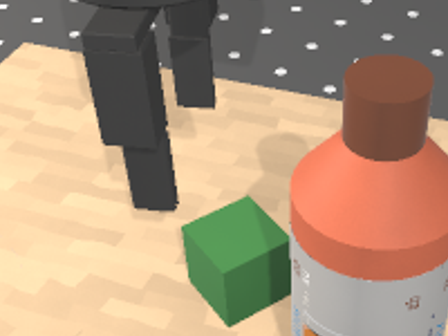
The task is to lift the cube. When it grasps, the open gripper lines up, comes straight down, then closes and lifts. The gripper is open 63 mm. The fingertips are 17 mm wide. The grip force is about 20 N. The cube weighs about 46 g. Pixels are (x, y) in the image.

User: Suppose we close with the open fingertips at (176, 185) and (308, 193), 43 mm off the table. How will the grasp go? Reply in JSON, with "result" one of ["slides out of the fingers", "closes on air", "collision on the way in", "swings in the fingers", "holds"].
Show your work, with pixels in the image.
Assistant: Way in: clear.
Between the pads: nothing. They close 6 mm short of it.
Answer: {"result": "closes on air"}
